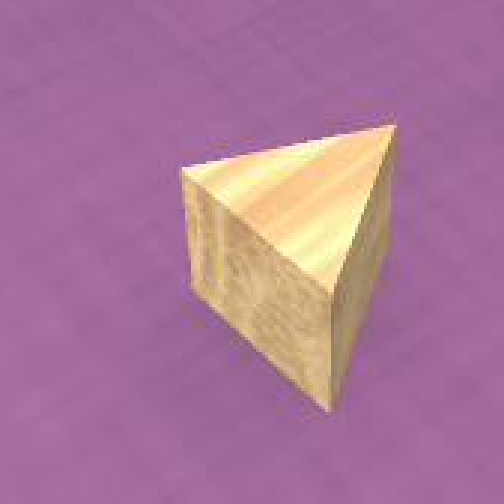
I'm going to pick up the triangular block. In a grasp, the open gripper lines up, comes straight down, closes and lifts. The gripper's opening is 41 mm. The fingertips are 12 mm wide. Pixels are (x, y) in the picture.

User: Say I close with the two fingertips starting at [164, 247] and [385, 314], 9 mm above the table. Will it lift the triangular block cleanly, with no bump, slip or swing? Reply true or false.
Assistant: true
